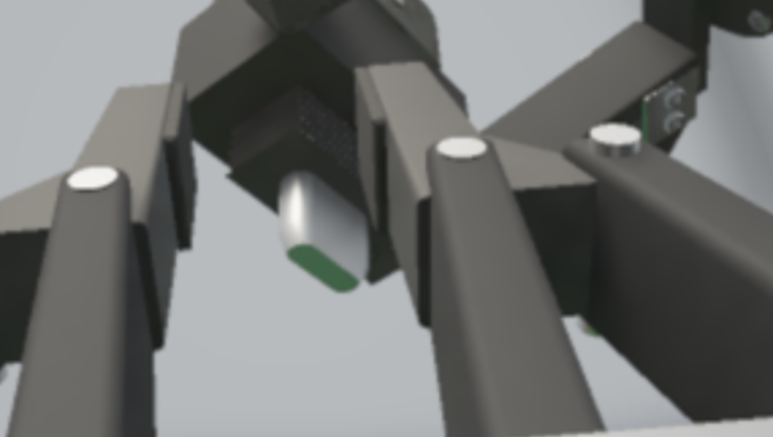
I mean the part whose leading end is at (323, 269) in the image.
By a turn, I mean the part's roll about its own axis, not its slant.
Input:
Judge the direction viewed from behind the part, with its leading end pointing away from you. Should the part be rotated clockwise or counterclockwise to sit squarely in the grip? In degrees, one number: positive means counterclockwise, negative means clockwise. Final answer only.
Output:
27
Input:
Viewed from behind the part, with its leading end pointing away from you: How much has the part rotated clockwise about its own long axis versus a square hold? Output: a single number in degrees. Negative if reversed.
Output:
27
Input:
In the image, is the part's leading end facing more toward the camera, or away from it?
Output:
toward
